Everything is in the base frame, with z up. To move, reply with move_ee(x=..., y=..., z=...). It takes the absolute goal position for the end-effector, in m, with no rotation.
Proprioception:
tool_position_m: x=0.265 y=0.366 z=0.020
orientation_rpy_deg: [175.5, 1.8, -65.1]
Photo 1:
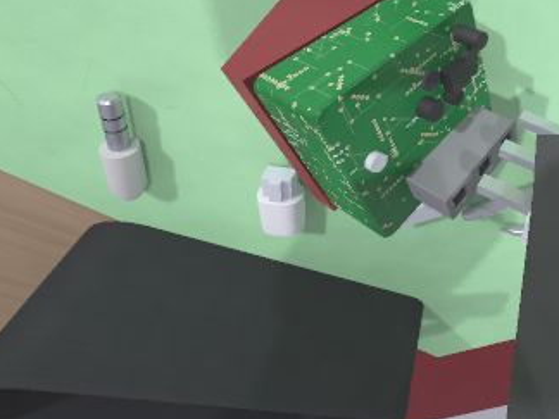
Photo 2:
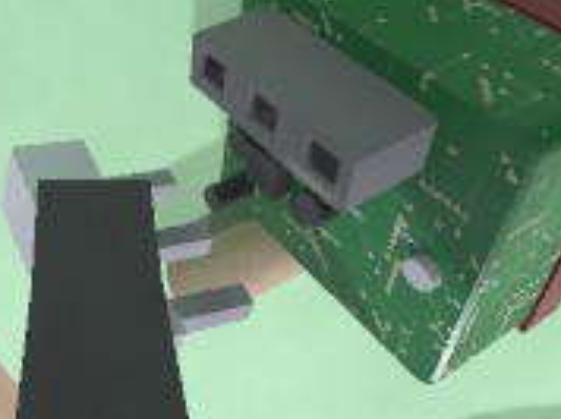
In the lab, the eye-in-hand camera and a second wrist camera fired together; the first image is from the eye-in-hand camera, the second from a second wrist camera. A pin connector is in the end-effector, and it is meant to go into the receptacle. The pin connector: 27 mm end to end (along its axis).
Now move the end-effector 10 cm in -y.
move_ee(x=0.265, y=0.266, z=0.020)

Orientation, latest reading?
[175.5, 1.8, -65.1]
